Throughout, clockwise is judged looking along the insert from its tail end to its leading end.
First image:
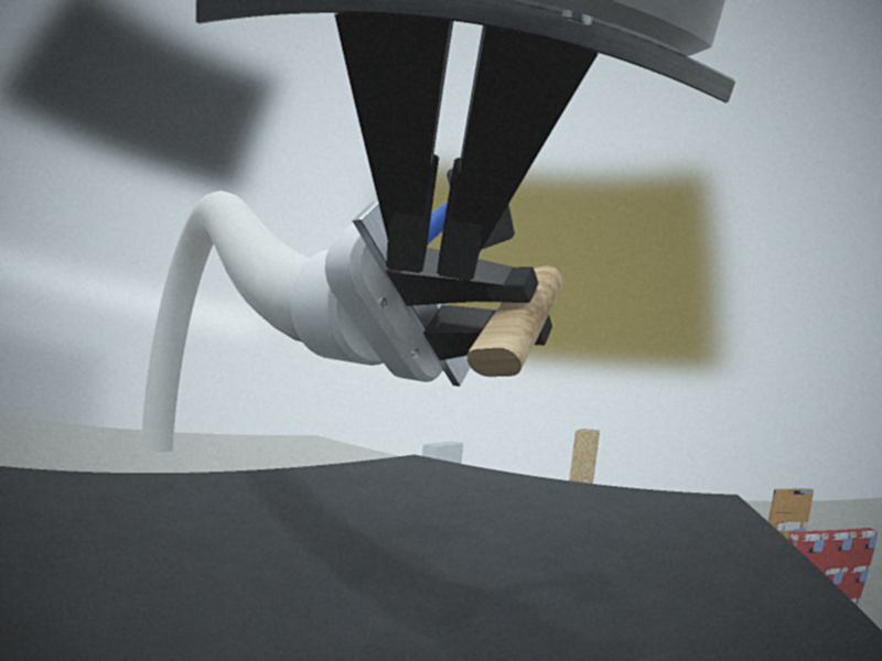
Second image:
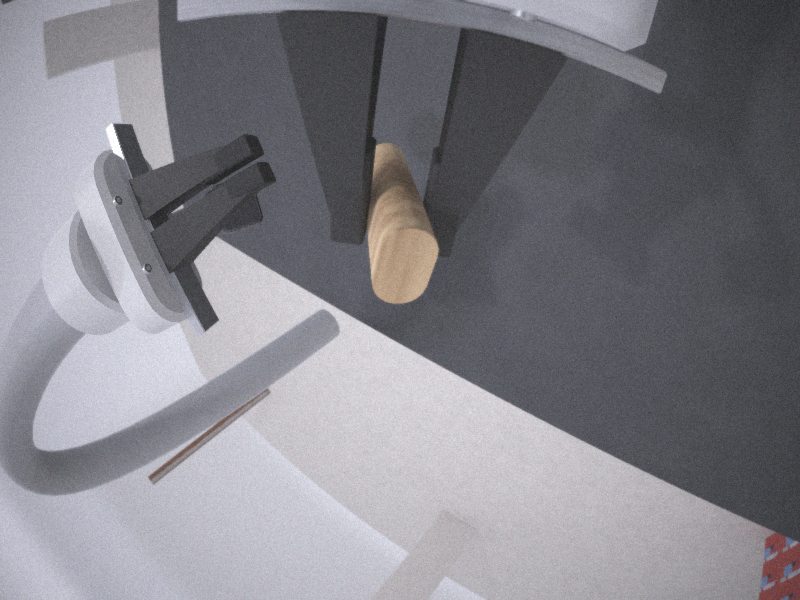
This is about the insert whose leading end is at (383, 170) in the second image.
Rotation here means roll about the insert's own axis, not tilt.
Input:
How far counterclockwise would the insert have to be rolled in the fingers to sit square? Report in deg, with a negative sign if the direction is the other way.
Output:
6
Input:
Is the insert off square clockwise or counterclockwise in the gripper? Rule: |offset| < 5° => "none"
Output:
Clockwise
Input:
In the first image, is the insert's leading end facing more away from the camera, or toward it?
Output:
Toward
